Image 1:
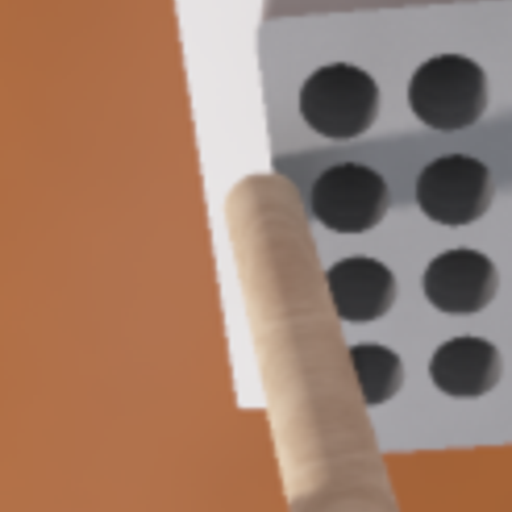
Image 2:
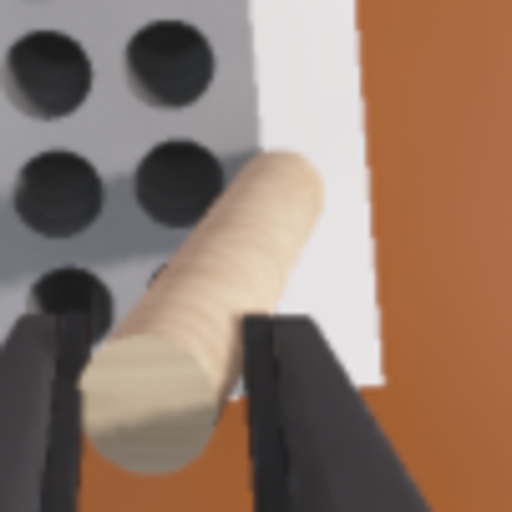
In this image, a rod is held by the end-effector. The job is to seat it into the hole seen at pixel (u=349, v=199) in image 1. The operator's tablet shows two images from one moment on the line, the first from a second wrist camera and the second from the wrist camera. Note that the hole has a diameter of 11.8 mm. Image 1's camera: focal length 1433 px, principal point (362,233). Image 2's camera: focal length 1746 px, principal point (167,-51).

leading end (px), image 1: (262,205)
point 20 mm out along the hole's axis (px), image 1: (348,264)
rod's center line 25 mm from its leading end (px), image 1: (287,301)
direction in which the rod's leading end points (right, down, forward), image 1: [-0.19, -0.52, 0.83]
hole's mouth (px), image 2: (179,183)
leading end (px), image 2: (280,193)
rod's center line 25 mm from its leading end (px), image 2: (252,238)
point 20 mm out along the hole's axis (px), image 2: (180,230)
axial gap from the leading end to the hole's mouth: 3.1 mm
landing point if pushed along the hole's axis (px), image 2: (279,186)
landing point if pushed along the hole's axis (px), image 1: (263,196)

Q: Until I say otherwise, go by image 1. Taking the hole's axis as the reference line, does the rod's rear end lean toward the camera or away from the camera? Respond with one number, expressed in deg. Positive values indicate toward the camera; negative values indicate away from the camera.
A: -3

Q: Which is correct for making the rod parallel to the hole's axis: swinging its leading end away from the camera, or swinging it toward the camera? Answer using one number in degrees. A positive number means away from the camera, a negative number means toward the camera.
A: 3

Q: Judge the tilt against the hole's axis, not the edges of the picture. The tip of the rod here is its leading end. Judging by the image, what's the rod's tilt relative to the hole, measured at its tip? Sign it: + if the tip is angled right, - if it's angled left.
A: -11°

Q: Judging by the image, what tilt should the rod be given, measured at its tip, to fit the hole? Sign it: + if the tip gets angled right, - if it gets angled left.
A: 11°

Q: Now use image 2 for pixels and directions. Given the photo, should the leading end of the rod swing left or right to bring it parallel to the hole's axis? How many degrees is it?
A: 10° left

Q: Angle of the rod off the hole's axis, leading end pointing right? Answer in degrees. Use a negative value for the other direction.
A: 10

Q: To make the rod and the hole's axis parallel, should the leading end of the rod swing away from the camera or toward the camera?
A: toward
